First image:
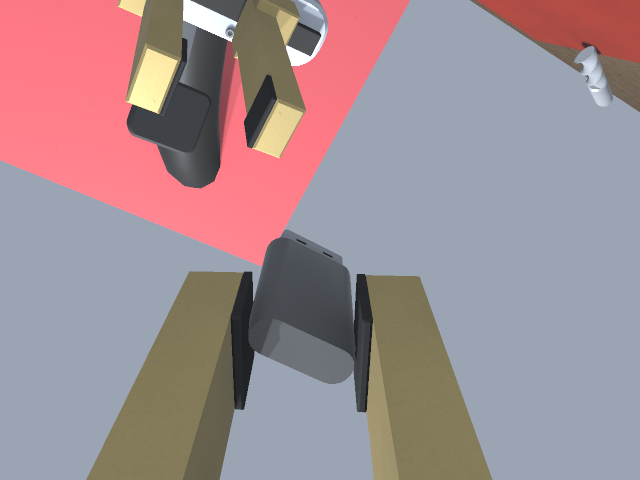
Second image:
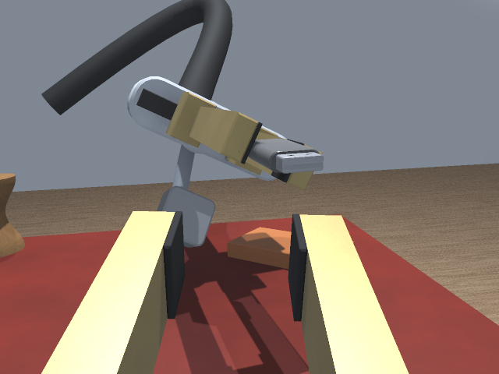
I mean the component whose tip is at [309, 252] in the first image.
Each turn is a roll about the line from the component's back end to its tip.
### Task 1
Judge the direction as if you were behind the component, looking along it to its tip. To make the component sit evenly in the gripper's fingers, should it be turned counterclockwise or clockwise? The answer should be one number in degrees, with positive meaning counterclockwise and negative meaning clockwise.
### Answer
27

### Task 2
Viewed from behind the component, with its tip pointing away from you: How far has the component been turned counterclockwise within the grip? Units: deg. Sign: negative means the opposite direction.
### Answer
-27

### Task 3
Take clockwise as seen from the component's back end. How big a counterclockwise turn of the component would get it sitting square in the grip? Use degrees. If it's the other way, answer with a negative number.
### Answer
27

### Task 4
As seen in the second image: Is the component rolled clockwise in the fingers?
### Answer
no
